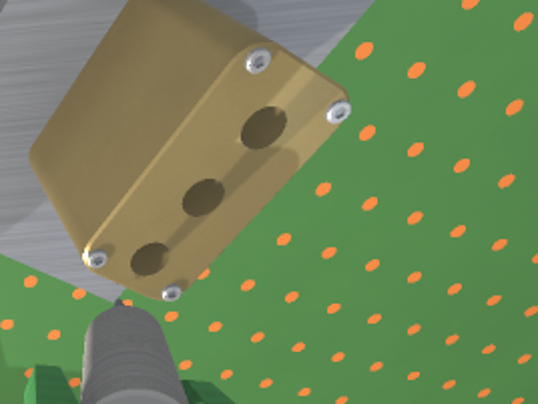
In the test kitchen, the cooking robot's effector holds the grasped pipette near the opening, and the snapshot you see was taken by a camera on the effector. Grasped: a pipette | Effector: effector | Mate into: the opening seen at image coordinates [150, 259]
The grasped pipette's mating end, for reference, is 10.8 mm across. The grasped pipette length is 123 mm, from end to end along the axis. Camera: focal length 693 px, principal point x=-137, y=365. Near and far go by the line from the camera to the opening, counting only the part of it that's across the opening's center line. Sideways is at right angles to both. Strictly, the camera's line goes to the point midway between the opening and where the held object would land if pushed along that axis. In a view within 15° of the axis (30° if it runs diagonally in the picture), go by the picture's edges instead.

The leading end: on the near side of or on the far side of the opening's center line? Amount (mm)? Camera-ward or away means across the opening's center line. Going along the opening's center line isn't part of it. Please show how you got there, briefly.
Leading end at x=118, y=301, opening at x=150, y=259
Gap along the axis ≈ 5.0 mm
Pushed straight in, it lands at x=113, y=293
Its miss has a component of 10.8 px to the far side
Scale that way ≈ 2.32 px/mm
Offset = 10.8 / 2.32 = 4.7 mm
Answer: 4.7 mm to the far side

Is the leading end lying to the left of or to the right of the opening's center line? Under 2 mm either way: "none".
Left

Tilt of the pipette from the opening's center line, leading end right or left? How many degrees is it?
3° right

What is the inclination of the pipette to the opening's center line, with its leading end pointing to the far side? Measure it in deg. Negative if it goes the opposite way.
31

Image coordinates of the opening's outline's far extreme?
x=157, y=272

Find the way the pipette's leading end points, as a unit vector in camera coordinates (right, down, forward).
[0.31, -0.28, 0.91]

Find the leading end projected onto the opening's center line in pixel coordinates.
x=155, y=267

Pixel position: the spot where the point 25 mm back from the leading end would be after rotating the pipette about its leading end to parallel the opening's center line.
x=146, y=349

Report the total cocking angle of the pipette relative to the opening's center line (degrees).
31
